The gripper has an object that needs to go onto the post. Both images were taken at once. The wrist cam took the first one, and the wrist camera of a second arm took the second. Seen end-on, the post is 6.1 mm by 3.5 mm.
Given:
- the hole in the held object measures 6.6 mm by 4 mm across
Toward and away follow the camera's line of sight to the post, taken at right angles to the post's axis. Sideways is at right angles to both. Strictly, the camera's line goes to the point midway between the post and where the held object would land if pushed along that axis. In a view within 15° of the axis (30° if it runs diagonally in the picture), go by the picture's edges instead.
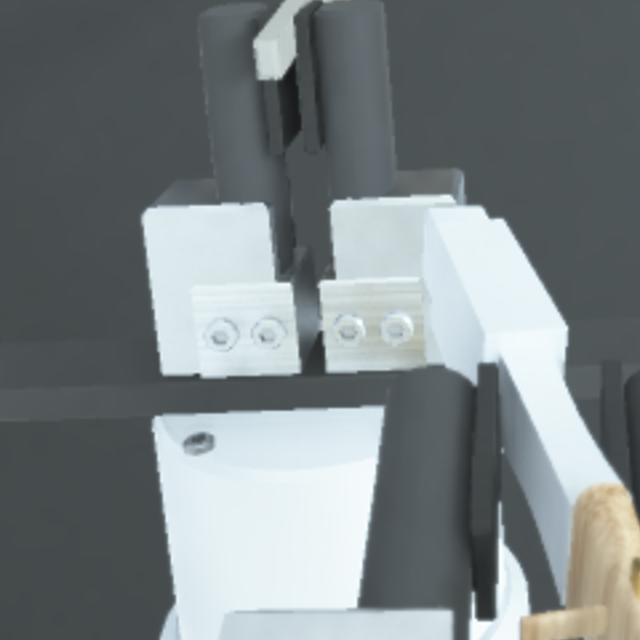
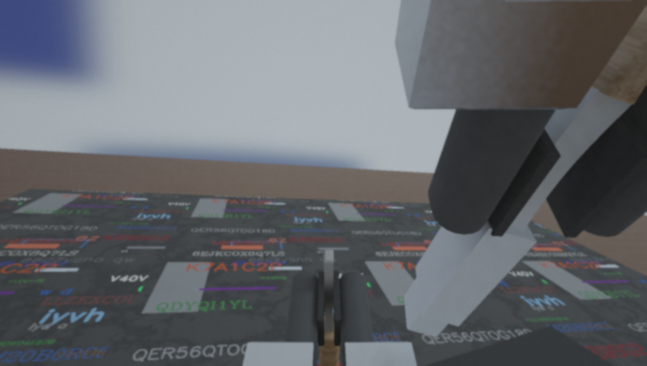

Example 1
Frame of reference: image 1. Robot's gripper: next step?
Tilt the object's tail end 14° left and 7° farther from the camera, pivoting on its leading end. Roll it 7° counterclockwise, as seen from its tail end. Move the object 3.57 cm left and 1.49 cm closer to the camera. Then push it straight on.
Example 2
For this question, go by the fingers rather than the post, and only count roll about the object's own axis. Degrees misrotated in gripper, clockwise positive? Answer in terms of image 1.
+5°
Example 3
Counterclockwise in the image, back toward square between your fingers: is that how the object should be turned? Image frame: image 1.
Yes
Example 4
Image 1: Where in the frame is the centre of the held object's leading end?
(452, 241)
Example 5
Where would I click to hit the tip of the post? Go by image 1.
(266, 61)
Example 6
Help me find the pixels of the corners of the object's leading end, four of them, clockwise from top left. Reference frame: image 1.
(425, 207), (482, 205), (478, 273), (421, 276)
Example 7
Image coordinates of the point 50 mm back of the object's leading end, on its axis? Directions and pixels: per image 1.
(538, 426)
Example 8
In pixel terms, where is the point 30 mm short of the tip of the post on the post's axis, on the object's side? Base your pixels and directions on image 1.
(213, 136)
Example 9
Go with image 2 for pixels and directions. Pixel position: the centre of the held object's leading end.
(419, 315)
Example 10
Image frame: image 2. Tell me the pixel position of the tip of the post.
(328, 255)
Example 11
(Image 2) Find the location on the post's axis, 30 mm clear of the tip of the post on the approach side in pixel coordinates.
(328, 191)
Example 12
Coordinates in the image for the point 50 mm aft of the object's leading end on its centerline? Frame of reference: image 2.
(520, 182)
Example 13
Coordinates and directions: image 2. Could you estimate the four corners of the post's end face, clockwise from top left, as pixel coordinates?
(324, 249), (332, 249), (333, 261), (324, 261)
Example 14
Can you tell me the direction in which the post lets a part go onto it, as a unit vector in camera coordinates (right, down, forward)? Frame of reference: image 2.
[0.01, 0.80, 0.60]
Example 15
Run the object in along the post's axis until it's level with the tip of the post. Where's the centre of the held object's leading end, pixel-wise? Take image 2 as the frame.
(416, 326)
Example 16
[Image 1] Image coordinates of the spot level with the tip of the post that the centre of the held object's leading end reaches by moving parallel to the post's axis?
(454, 224)
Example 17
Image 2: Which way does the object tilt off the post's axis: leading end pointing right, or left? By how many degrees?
left, 15°
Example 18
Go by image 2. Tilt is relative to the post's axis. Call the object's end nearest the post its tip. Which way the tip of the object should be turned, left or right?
It should be turned to the right.
